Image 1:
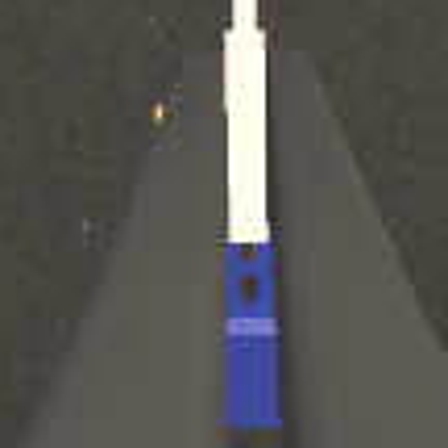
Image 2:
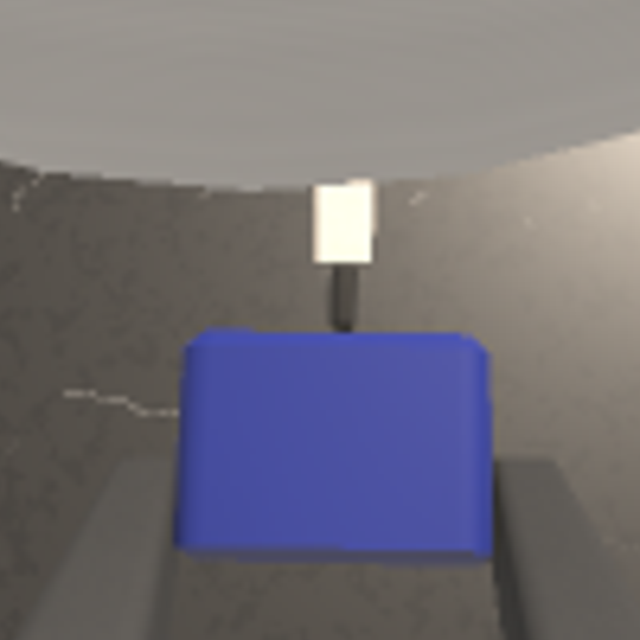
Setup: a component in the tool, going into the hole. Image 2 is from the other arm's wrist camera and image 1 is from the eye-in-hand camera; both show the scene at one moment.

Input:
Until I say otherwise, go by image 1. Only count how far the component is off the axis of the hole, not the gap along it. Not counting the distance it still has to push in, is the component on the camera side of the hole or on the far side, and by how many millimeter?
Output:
On the far side, 3.5 mm.
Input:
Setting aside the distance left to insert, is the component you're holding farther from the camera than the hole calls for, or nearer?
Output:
Farther
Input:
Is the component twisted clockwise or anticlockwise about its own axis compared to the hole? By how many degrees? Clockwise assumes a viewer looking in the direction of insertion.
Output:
Can't tell exactly from this view: probably between 17° clockwise and 22° anticlockwise. A closer look or another angle would help.
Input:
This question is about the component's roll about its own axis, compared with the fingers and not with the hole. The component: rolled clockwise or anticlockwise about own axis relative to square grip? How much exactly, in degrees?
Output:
Can't tell exactly from this view: probably between 5° clockwise and 34° anticlockwise. I'd look again from closer, or from another side.
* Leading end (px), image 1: (248, 253)
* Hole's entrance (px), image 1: (249, 287)
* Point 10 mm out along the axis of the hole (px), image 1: (247, 222)
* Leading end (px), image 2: (343, 327)
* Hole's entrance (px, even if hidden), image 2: (340, 344)
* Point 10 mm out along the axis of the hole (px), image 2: (343, 221)
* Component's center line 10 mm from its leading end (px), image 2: (346, 207)
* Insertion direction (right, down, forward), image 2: [-0.02, 0.96, -0.28]
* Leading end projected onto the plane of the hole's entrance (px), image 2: (342, 353)
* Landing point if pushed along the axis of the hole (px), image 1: (249, 266)
